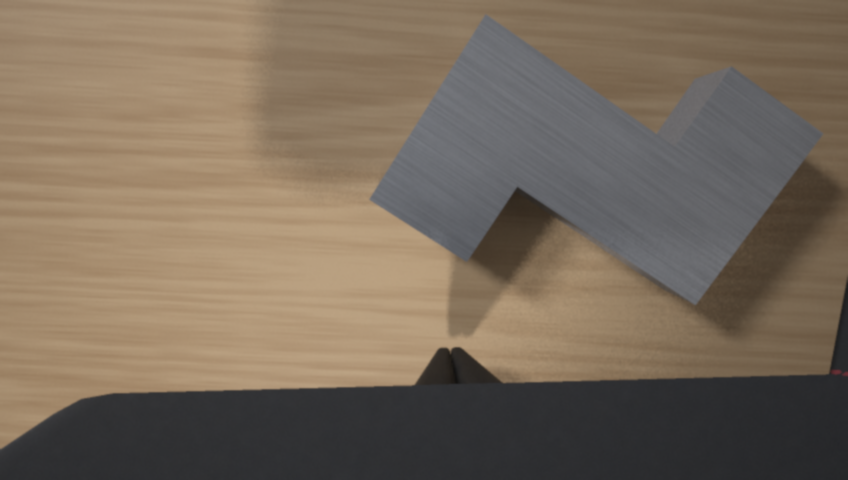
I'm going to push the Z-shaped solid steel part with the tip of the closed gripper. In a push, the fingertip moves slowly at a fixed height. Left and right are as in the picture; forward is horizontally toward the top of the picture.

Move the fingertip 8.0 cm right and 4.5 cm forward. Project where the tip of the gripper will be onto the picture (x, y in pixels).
[753, 200]

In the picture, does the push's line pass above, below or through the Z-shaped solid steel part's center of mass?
Below it

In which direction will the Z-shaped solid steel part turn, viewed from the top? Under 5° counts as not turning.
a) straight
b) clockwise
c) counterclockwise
c

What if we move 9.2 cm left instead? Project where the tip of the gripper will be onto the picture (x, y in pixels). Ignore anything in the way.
[114, 366]

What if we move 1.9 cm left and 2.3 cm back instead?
[382, 443]

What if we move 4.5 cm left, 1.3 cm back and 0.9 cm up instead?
[279, 425]

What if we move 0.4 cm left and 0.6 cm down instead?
[434, 356]
